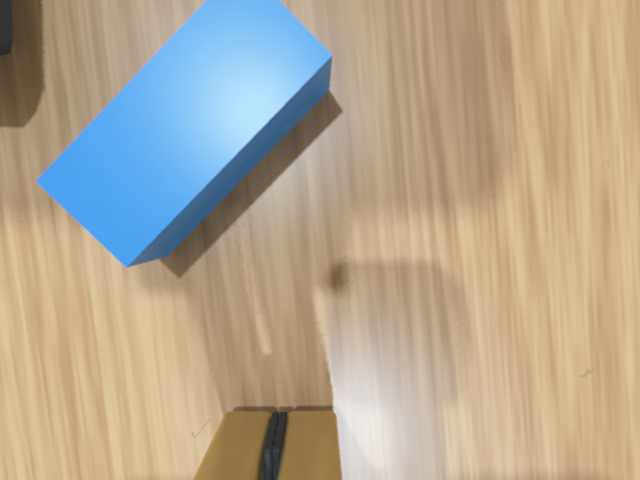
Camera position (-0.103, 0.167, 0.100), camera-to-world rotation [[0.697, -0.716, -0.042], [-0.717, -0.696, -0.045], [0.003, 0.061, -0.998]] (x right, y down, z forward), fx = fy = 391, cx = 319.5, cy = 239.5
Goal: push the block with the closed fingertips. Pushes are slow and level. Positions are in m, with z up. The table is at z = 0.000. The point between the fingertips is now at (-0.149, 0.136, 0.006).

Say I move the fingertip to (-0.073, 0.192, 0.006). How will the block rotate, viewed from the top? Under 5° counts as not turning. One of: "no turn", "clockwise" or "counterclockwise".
counterclockwise
